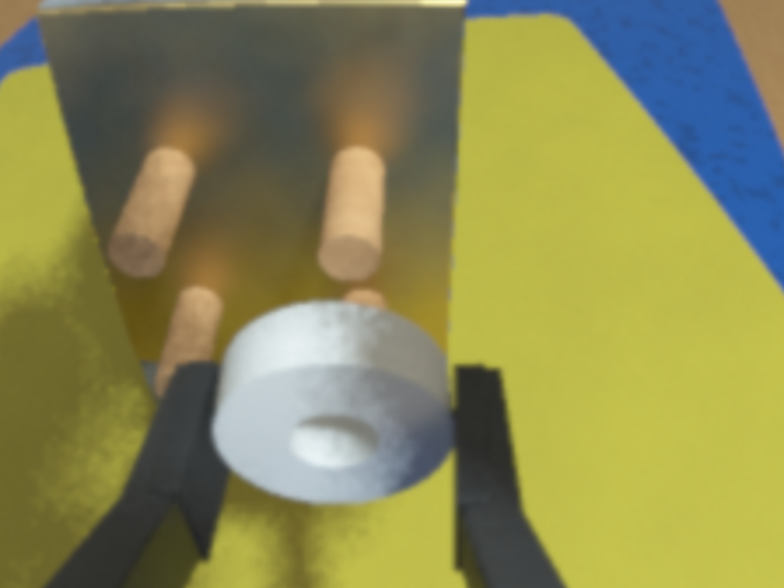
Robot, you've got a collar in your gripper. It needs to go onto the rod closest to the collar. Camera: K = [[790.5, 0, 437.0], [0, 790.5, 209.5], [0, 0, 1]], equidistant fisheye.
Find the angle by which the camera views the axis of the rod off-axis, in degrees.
42
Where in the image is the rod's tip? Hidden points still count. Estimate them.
(349, 258)
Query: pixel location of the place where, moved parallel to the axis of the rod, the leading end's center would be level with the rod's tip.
(348, 229)
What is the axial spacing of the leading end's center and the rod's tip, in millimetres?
43.1
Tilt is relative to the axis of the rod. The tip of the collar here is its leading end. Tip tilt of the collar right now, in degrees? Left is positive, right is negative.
+3°
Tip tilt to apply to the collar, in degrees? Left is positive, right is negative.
-3°
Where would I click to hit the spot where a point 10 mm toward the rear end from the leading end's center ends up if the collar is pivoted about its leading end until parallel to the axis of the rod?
(331, 425)
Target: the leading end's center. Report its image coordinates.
(335, 381)
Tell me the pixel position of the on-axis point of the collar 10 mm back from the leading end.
(334, 424)
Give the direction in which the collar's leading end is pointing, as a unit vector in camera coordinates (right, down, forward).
[-0.08, -0.61, 0.79]
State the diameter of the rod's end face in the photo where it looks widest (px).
62
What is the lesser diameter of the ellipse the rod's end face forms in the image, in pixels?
45
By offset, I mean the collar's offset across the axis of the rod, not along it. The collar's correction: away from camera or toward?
Away from the camera.
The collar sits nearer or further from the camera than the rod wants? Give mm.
Nearer, 8.7 mm.
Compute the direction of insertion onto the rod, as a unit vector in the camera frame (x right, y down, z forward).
[-0.03, -0.63, 0.78]
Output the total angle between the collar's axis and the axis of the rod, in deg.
3
